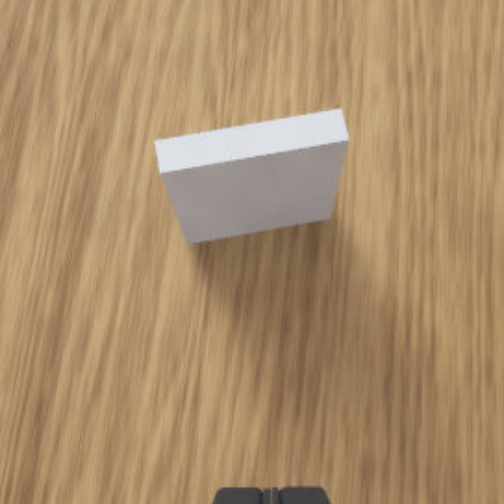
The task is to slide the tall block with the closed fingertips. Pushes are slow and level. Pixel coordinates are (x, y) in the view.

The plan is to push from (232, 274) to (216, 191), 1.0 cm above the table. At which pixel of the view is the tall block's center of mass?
(254, 185)

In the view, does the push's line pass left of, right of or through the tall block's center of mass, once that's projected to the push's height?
Left of it

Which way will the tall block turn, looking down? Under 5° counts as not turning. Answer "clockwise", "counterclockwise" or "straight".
clockwise
